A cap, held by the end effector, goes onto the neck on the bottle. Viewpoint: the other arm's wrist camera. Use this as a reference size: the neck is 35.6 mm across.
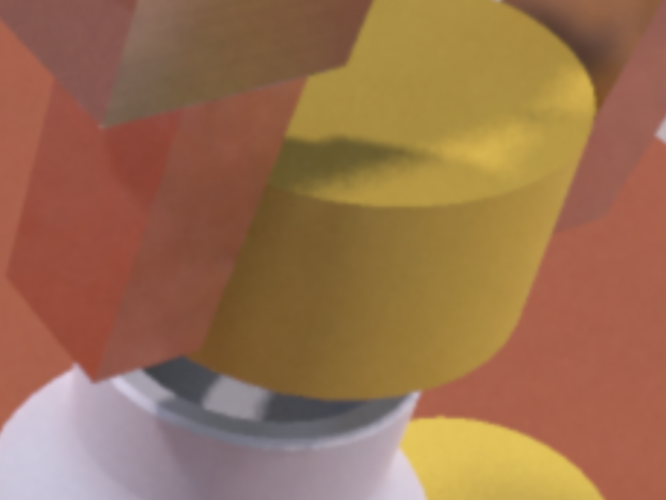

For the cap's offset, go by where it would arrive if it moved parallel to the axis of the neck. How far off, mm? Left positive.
-4 mm
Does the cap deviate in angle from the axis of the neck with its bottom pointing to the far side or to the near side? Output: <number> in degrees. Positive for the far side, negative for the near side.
+3
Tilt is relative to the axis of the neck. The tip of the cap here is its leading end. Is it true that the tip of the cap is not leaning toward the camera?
Yes
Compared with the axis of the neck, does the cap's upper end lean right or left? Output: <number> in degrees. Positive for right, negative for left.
-2
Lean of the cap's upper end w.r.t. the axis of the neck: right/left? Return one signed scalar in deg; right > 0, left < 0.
-2
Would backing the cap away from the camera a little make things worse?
Yes
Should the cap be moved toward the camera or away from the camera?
toward the camera
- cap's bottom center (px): (313, 267)
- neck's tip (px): (254, 330)
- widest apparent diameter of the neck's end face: 333 px
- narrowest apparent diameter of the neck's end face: 196 px
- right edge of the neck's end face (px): (419, 369)
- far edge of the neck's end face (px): (280, 242)
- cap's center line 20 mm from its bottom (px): (357, 88)
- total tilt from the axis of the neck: 4 deg
